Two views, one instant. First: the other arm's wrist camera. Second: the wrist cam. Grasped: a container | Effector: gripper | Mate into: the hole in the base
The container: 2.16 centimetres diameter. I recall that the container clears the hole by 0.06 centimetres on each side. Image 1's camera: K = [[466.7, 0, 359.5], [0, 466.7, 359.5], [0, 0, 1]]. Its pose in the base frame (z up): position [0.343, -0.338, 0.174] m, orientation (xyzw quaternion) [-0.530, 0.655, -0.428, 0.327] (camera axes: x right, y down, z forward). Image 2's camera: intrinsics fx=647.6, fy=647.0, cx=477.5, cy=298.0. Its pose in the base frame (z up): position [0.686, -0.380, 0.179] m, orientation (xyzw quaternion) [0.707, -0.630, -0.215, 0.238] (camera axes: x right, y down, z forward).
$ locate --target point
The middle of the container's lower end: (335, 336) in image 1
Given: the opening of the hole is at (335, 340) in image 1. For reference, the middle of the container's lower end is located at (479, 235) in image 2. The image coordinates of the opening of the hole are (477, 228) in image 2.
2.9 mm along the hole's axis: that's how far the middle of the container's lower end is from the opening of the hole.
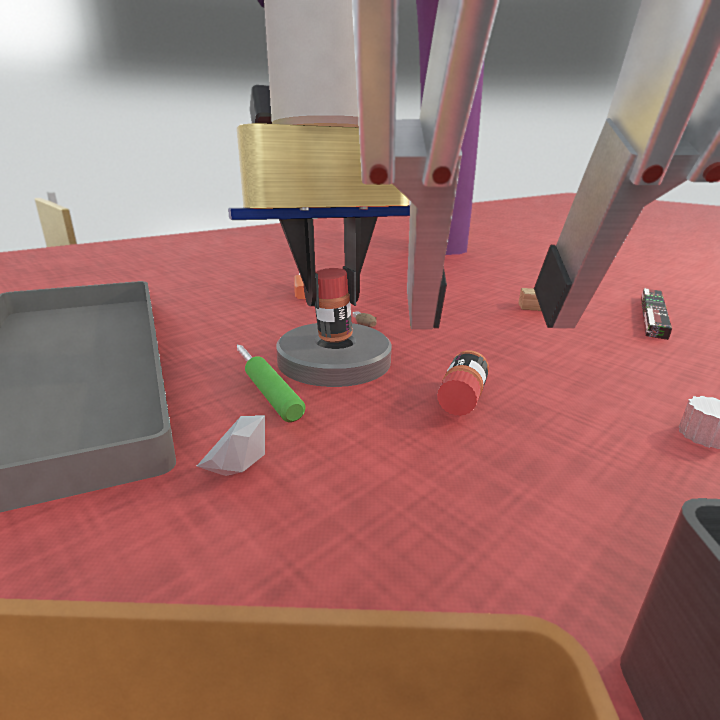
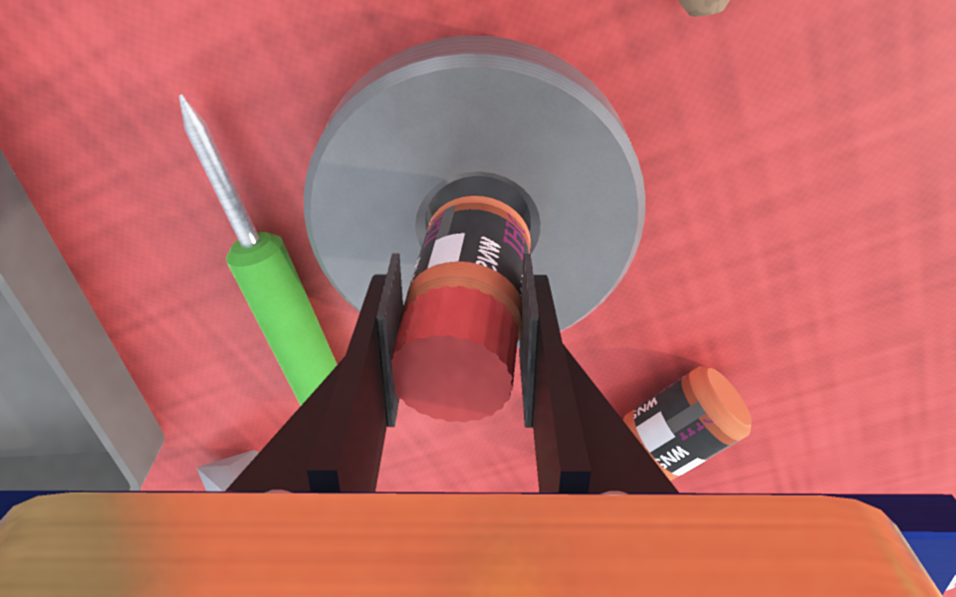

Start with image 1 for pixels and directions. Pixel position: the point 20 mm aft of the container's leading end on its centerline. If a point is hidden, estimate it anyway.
(332, 307)
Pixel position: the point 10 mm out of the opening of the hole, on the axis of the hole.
(335, 325)
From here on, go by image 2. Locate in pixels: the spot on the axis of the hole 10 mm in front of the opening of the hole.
(477, 254)
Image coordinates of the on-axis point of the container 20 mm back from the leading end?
(467, 296)
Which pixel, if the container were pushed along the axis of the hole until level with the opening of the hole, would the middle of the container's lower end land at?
(479, 228)
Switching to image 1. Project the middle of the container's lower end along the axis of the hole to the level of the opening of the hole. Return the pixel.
(335, 340)
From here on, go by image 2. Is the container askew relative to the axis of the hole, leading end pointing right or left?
Right
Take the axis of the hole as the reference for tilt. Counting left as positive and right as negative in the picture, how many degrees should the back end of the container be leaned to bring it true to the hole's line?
-6°
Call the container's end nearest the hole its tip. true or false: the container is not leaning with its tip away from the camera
true
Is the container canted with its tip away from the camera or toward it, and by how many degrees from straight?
Tip toward the camera, 3°
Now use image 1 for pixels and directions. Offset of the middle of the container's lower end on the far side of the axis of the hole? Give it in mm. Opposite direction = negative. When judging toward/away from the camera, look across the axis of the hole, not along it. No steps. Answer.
0
